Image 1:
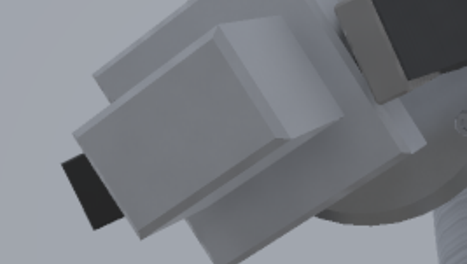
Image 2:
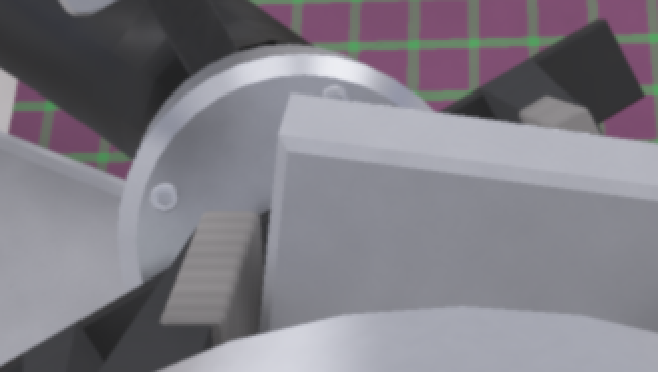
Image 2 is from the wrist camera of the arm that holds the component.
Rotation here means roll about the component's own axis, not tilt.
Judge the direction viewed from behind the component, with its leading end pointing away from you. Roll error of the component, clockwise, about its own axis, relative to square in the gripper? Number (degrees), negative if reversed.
9

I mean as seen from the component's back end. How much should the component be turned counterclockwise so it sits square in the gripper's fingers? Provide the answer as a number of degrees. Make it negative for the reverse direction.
9

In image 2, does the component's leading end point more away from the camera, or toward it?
Away

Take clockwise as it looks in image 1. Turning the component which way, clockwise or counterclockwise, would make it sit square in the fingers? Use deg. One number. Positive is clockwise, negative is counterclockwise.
9

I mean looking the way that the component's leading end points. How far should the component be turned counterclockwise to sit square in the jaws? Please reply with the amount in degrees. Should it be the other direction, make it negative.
9
